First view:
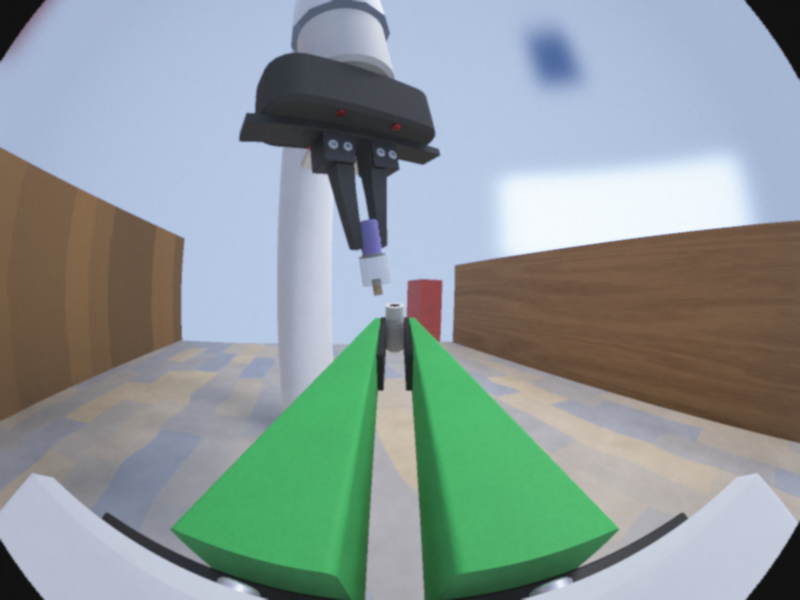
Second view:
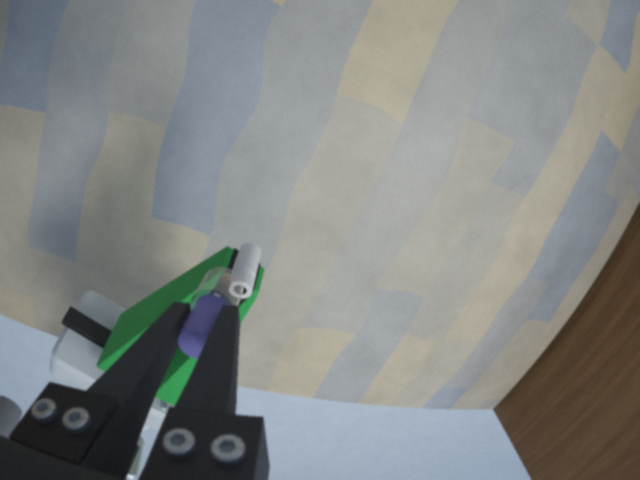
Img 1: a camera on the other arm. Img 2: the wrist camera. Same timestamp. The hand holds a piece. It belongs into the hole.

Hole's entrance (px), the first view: (394, 305)
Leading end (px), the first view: (378, 295)
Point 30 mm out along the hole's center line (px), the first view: (394, 241)
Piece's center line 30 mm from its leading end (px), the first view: (369, 235)
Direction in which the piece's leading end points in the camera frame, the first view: [0.16, 0.99, 0.04]
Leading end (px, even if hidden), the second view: (227, 278)
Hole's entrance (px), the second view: (240, 290)
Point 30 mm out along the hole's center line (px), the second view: (223, 358)
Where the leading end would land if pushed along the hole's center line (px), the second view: (229, 271)
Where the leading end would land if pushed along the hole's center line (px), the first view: (378, 302)
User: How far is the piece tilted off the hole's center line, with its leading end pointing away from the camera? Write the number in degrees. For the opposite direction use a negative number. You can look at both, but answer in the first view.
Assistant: -13
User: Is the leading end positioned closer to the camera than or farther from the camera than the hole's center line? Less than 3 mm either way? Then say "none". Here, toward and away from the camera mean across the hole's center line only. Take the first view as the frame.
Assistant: Farther
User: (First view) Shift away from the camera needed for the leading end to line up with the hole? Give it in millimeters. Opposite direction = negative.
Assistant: -5.7
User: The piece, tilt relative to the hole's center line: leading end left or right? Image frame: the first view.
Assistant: Right
